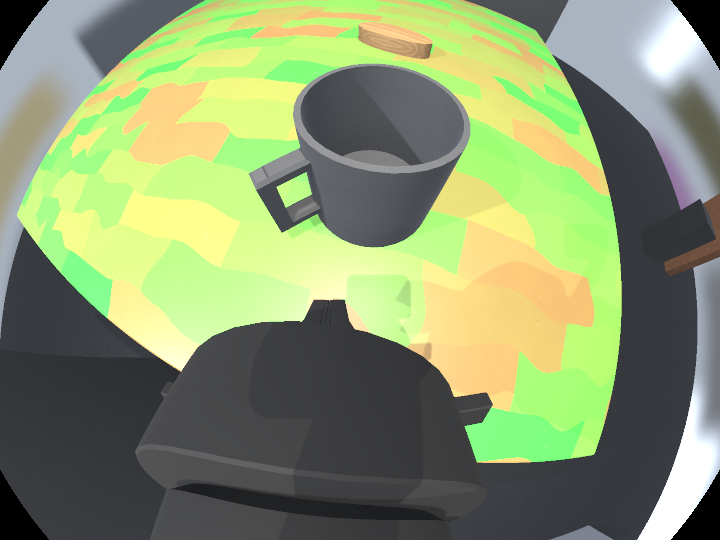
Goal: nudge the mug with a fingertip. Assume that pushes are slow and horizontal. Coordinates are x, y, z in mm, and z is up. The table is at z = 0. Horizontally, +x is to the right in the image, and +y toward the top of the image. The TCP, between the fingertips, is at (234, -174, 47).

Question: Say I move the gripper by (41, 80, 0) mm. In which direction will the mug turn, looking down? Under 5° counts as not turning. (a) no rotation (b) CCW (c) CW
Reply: b

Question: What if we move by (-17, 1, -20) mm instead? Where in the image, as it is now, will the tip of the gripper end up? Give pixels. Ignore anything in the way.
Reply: (301, 312)

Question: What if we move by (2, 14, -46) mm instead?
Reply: (338, 296)

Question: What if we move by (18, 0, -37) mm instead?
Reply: (364, 317)

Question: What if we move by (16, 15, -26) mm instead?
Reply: (361, 289)
